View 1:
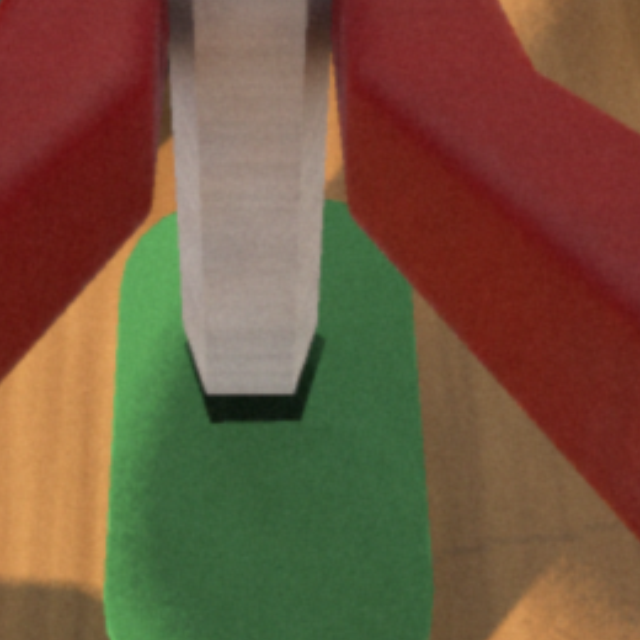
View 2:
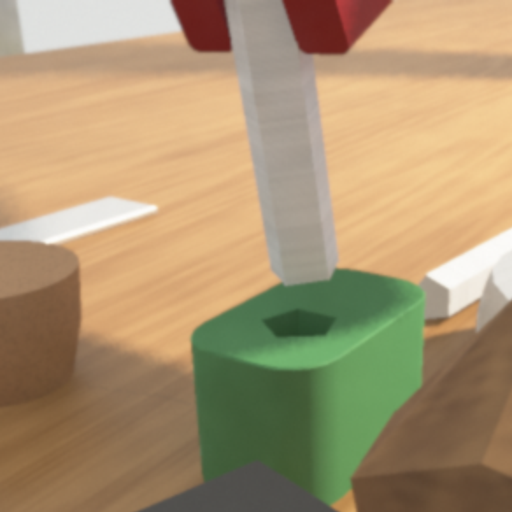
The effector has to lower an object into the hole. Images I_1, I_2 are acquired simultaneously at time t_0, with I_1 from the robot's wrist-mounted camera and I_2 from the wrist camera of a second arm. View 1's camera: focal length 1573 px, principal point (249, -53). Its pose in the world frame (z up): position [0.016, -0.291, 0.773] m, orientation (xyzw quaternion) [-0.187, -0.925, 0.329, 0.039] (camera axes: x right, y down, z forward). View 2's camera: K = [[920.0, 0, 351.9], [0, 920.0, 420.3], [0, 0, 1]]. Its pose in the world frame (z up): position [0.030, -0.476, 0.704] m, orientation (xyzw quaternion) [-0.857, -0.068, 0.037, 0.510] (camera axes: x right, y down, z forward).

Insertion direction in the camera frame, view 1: [0.05, 0.62, 0.78]
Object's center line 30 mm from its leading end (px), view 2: (275, 68)

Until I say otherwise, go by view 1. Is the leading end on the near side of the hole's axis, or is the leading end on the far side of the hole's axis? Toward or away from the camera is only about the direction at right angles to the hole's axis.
Near side

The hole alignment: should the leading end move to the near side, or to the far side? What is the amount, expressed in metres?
Far side, 0.0020 m

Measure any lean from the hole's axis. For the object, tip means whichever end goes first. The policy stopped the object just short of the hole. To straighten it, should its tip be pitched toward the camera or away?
Its tip should be pitched away from the camera.

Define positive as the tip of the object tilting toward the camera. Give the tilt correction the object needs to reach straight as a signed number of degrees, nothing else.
-8
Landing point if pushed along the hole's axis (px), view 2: (306, 319)
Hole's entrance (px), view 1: (255, 362)
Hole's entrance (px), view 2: (299, 323)
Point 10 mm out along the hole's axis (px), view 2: (298, 262)
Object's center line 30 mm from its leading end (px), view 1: (249, 91)
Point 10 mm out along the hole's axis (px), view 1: (249, 310)
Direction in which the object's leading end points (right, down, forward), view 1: [0.00, 0.73, 0.69]
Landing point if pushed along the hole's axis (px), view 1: (254, 385)

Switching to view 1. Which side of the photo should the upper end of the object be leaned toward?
The left.
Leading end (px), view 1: (249, 342)
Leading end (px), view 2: (305, 270)
